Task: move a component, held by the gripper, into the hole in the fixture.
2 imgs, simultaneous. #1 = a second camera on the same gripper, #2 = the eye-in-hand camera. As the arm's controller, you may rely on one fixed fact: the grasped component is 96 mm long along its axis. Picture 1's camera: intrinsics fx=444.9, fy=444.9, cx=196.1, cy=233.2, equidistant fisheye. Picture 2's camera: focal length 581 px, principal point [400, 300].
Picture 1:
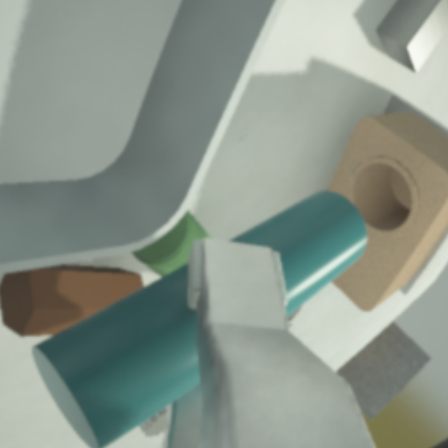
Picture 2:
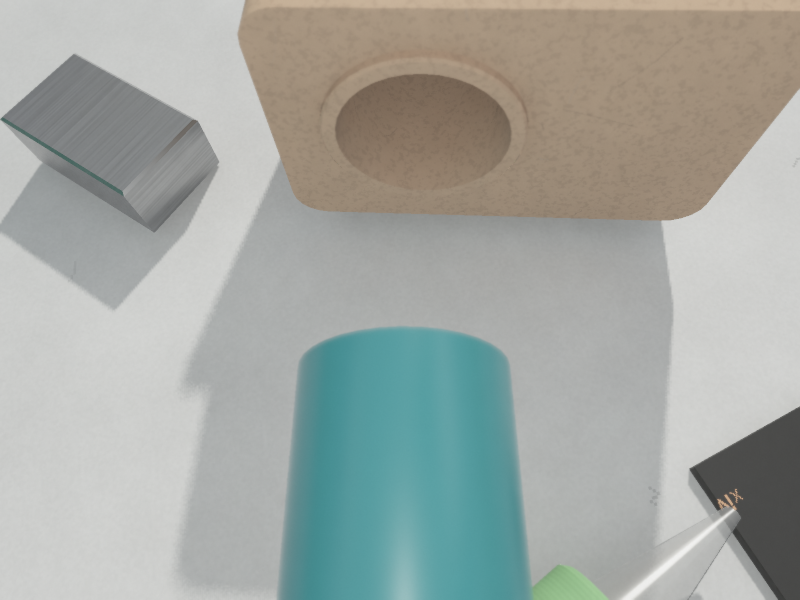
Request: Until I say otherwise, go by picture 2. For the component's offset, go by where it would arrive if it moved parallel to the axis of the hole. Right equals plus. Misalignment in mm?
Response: -1 mm
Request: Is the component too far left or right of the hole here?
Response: left
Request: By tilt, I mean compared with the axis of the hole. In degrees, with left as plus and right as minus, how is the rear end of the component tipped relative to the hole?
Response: -3°
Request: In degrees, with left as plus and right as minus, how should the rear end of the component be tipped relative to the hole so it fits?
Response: +3°
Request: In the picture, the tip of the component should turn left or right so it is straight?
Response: right
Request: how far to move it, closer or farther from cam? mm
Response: farther, 4 mm
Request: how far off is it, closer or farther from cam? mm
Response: closer, 4 mm
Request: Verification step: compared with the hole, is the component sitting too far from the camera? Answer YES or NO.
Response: NO
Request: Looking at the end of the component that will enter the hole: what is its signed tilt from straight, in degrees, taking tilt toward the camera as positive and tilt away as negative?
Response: -6°
